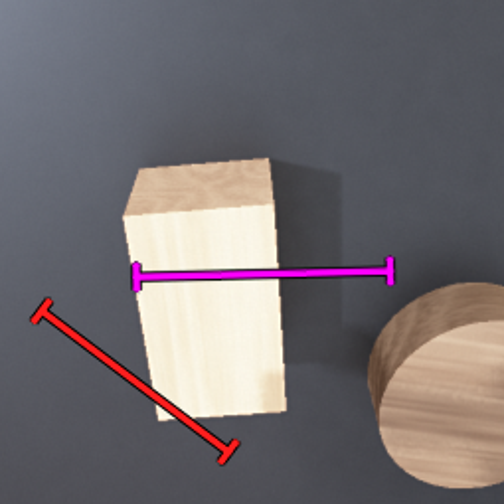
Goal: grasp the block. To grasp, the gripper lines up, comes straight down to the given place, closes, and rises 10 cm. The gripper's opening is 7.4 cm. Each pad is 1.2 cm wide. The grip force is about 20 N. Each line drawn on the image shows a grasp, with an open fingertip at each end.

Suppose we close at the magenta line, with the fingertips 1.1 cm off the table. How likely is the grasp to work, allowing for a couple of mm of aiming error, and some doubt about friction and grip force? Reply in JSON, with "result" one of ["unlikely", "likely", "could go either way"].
{"result": "likely"}
